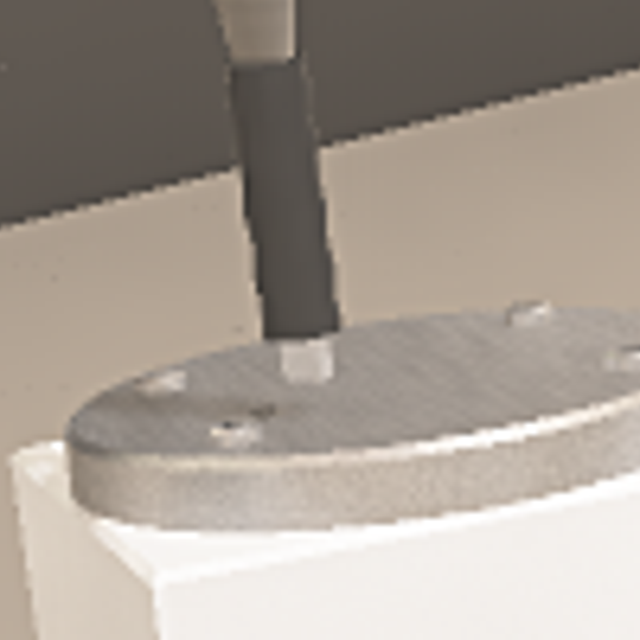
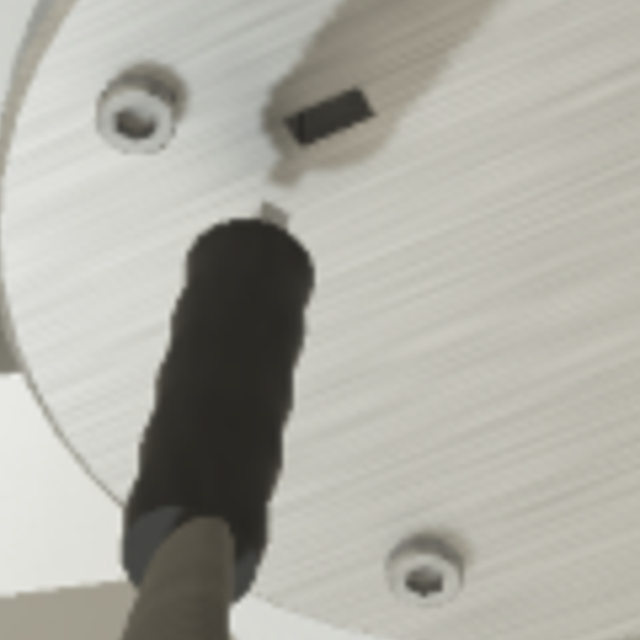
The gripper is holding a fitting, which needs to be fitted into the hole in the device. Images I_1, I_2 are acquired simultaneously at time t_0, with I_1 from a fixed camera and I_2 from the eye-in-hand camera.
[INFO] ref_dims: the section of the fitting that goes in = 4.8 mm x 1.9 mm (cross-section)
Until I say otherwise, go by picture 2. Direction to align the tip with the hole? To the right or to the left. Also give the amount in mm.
Right, 4 mm
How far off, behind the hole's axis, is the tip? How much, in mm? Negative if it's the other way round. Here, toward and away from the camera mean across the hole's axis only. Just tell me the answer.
6
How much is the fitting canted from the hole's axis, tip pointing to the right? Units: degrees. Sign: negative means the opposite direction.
5
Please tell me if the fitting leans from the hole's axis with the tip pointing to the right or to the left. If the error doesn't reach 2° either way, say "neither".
Right
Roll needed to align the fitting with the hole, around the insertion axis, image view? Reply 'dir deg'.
cw 33
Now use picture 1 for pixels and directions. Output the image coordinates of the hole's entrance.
(266, 412)
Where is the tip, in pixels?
(309, 378)
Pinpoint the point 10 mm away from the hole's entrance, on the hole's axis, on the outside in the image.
(252, 313)
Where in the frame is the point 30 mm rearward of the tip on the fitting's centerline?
(266, 76)
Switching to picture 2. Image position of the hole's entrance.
(329, 117)
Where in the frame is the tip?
(259, 229)
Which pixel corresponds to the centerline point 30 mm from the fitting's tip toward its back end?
(193, 538)
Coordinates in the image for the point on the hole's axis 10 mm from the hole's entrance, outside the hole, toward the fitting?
(327, 204)
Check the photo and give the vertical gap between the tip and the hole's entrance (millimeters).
4 mm
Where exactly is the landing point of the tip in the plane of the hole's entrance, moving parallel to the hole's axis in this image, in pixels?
(260, 196)
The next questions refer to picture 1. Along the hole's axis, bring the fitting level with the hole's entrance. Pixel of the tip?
(314, 416)
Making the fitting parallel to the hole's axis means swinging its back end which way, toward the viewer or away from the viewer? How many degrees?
Away, 5°
